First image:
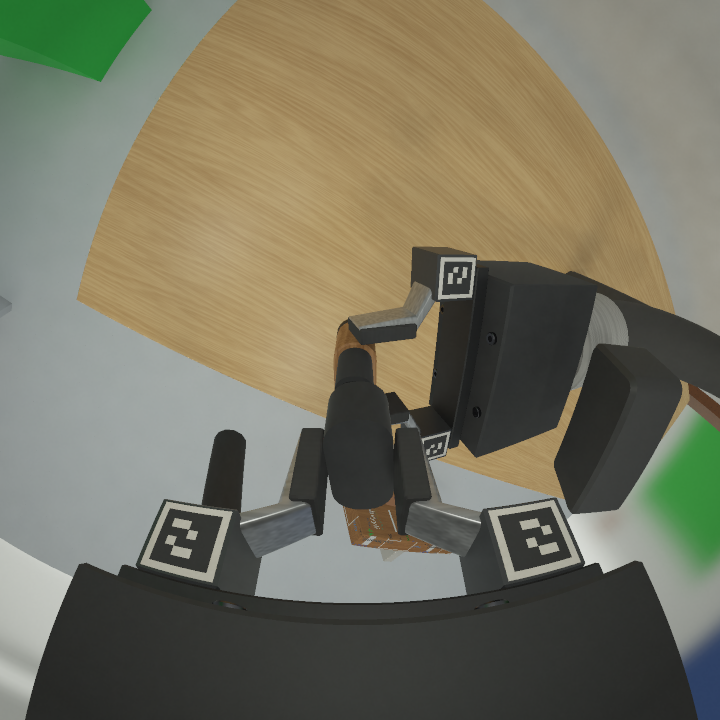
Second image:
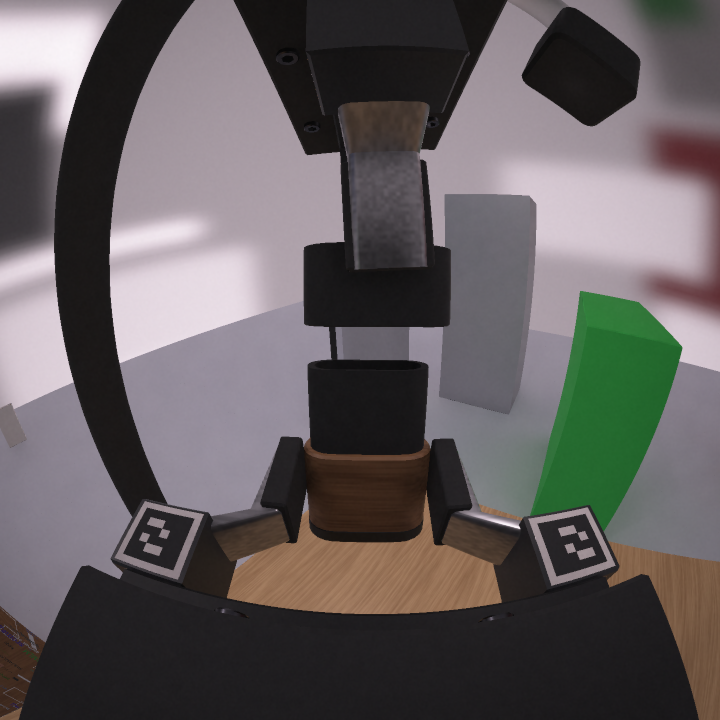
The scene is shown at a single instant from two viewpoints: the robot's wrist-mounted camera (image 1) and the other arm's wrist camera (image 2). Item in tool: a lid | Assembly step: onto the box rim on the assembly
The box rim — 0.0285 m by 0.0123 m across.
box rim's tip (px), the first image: (354, 414)
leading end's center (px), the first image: (360, 429)
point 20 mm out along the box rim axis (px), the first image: (353, 458)
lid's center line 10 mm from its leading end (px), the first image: (360, 452)
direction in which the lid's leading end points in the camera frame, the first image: [0.00, -0.45, 0.89]
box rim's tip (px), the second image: (368, 364)
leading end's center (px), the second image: (377, 323)
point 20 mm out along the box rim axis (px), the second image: (368, 278)
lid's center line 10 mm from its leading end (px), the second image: (377, 279)
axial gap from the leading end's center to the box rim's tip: 0.97 cm
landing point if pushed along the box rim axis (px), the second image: (376, 366)
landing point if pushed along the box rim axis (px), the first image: (360, 409)

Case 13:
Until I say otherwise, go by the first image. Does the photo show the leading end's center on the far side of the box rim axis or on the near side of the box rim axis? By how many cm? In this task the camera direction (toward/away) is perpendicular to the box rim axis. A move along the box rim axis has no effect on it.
0.21 cm to the near side

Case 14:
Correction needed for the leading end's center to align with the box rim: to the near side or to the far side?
far side

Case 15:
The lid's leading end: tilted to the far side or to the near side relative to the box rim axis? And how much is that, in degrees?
0 degrees

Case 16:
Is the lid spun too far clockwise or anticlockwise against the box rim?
anticlockwise

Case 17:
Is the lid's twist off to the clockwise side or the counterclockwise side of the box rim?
counterclockwise

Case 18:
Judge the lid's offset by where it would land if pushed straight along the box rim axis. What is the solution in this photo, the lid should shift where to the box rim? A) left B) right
A

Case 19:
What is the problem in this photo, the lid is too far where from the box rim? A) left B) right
B

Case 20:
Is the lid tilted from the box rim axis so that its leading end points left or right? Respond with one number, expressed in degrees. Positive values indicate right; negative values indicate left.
0

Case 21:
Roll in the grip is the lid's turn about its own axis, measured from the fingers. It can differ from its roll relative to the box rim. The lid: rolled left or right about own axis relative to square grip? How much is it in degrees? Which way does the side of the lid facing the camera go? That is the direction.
4 degrees left
